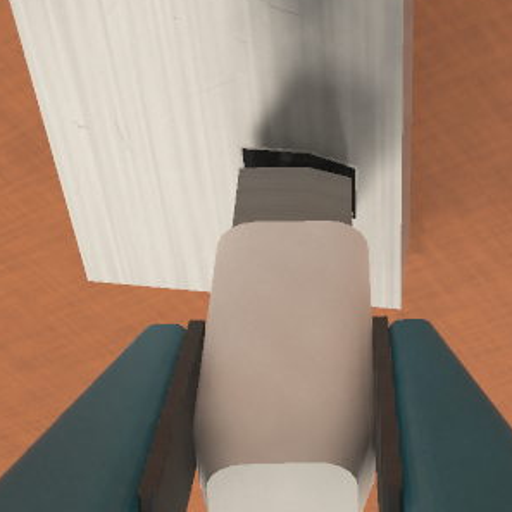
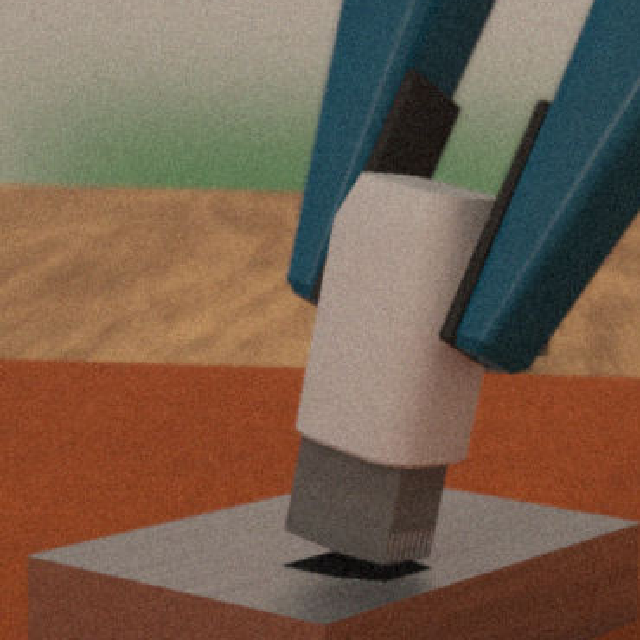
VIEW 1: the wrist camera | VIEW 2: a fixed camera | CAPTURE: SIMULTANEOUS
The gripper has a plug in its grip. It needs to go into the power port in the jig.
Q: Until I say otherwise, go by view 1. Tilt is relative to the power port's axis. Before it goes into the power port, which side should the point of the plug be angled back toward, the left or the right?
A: It should be angled back toward the right.
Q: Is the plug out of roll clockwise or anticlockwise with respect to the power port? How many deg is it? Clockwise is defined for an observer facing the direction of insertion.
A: Clockwise, 1 degree
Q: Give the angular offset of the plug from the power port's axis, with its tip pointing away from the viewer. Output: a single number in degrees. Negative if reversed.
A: 6
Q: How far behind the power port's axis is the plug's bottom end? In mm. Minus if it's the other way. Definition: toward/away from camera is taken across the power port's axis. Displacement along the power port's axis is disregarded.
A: 0.0
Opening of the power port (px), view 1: (300, 189)
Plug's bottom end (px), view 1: (297, 203)
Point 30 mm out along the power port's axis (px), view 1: (254, 370)
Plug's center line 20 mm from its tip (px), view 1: (292, 313)
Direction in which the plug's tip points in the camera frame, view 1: [-0.03, -0.58, 0.82]
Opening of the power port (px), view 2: (361, 565)
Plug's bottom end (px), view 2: (361, 543)
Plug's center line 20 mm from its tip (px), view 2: (391, 390)
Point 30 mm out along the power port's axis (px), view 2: (365, 328)
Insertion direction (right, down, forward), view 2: [-0.03, 0.99, 0.14]
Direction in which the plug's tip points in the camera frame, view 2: [-0.20, 0.97, 0.17]
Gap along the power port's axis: 2.8 mm
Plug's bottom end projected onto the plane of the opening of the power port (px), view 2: (361, 565)
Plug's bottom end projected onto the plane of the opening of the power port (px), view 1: (300, 189)
